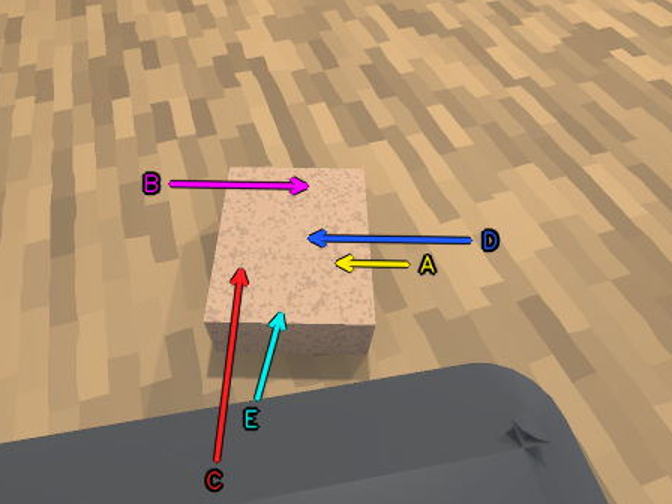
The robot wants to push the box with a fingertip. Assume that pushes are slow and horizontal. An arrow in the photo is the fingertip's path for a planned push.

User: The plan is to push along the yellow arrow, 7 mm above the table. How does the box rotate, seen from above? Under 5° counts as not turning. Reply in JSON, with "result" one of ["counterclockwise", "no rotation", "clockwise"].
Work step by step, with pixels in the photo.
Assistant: The push goes from (406, 264) to (338, 263).
In the photo, it goes mostly left.
The center of mass is at (294, 254). Projected to the push's height, it's at (294, 262).
The push's line passes through the center of mass.
Pushing left, through the center of mass, slides it with almost no turn.
Answer: {"result": "no rotation"}
